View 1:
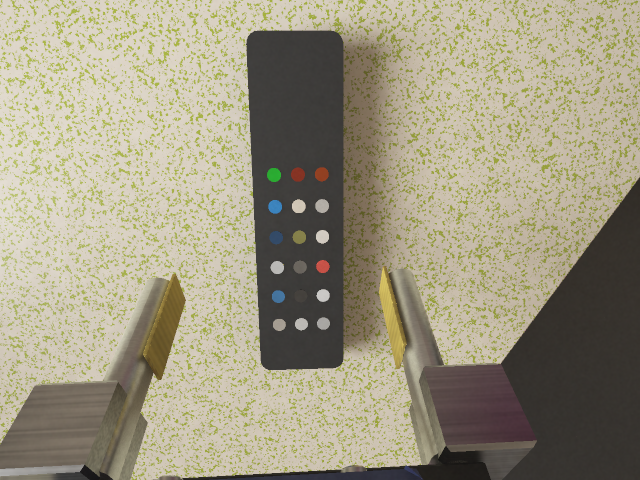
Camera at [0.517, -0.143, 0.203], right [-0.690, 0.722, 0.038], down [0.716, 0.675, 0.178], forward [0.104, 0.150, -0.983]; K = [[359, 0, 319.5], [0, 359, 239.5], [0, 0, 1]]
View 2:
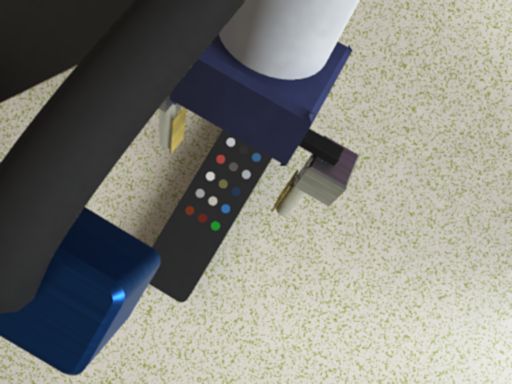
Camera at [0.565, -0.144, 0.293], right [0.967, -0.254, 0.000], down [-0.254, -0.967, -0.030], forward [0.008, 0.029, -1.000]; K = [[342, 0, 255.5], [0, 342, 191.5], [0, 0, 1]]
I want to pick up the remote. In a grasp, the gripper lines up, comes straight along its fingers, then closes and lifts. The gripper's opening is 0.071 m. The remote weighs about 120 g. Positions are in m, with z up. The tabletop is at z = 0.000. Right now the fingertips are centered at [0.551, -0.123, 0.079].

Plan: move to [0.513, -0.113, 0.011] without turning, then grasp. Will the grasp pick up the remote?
No.

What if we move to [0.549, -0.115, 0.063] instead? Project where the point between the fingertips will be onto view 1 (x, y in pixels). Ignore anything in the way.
[302, 280]

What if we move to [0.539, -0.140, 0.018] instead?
[280, 210]

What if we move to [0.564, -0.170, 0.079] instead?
[153, 219]

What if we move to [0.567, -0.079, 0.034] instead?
[330, 335]

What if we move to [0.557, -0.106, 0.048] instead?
[305, 295]

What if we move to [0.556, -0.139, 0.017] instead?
[260, 233]

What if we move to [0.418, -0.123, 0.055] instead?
[521, 20]

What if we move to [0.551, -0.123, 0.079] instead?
[280, 281]
